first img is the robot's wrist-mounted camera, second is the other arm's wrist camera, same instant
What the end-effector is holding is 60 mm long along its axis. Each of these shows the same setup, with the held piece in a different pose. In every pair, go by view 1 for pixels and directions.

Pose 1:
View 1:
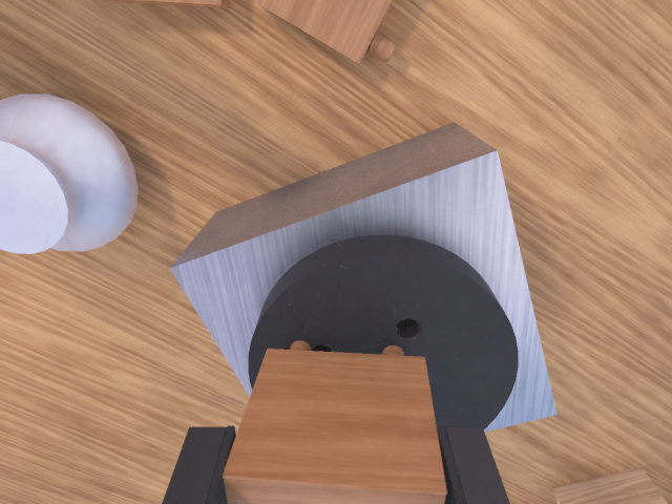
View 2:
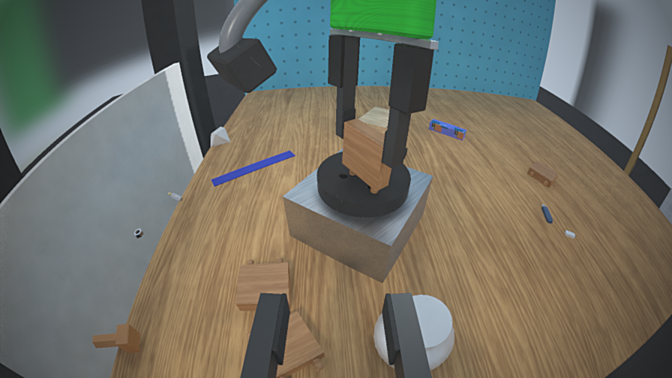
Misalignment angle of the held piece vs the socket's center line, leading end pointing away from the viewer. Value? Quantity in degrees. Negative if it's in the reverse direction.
-0.4
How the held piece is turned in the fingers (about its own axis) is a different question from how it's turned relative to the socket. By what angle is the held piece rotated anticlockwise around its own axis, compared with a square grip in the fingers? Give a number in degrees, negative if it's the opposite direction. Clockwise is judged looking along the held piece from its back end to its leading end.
0.0
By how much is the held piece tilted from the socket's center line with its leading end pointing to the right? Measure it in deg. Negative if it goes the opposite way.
3.3
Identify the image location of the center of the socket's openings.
[363, 343]
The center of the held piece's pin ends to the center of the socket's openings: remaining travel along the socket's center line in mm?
1.3 mm

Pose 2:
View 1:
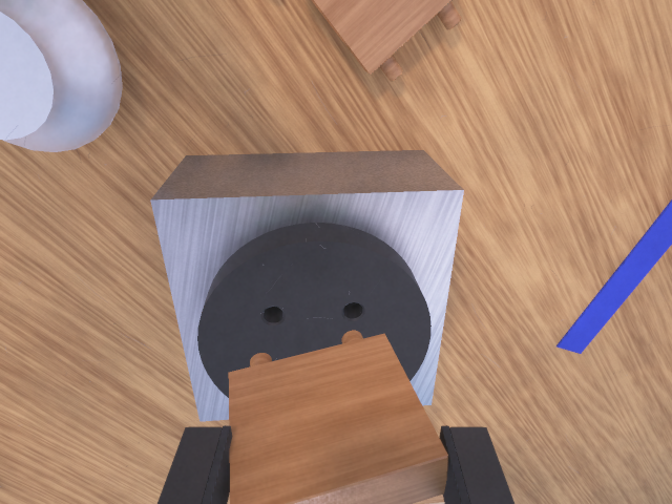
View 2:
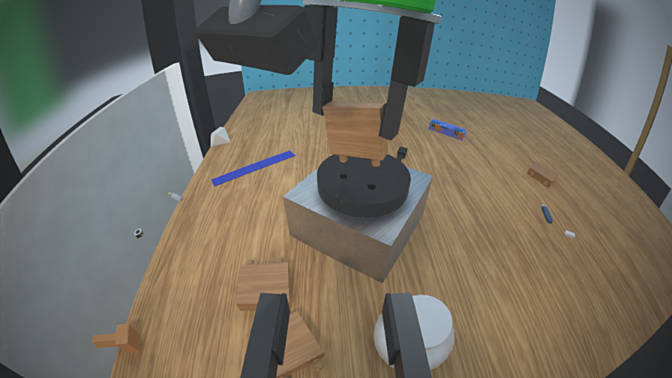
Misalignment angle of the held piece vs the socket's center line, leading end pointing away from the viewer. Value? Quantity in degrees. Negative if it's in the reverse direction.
0.3
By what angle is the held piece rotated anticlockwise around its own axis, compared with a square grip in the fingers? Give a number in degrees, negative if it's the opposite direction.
6.7
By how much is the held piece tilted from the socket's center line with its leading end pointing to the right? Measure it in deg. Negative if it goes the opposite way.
-8.0
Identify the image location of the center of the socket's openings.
[313, 313]
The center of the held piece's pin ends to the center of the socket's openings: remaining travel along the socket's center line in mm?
26.4 mm

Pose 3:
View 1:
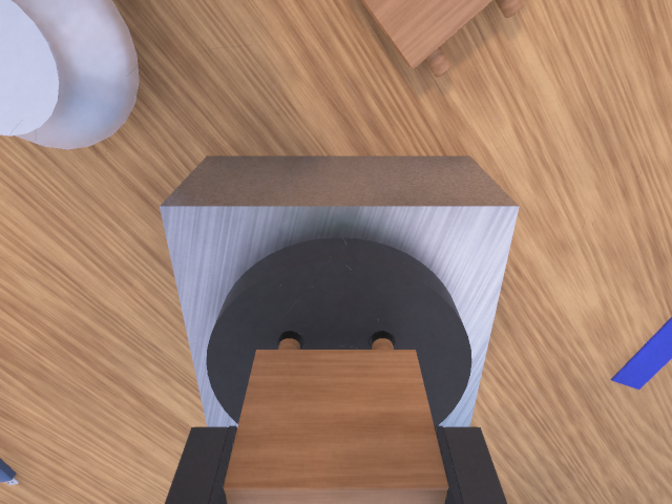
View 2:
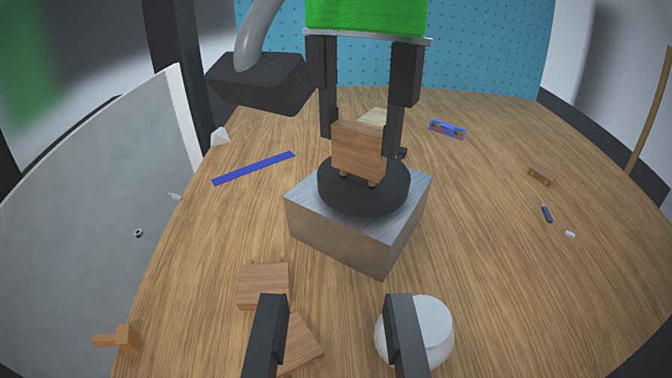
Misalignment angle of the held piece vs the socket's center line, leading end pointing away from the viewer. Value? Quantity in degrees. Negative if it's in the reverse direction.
0.0
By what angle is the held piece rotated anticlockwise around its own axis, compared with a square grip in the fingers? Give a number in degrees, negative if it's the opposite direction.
0.0
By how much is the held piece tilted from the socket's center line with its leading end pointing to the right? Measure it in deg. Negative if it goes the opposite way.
0.0
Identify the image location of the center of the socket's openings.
[336, 341]
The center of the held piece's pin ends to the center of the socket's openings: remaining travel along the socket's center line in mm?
2.3 mm

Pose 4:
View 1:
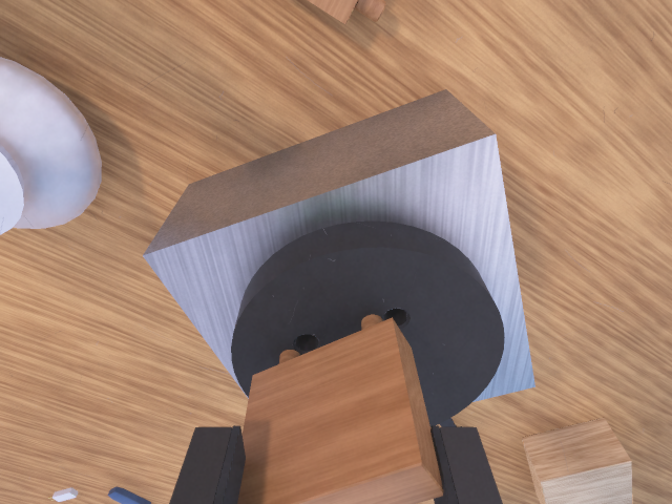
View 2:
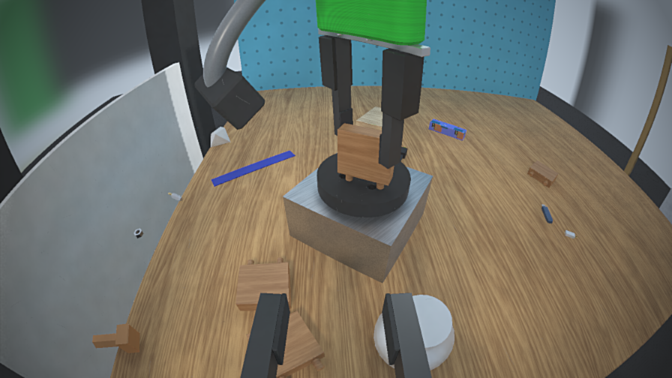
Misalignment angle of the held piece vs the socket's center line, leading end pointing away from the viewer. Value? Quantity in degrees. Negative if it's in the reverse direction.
0.0
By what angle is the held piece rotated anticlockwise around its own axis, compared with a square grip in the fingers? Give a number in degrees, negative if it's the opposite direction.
28.5
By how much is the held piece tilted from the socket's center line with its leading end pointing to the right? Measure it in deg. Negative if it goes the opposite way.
0.0
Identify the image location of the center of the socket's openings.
[350, 332]
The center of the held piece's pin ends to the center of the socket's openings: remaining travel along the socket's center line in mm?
0.2 mm
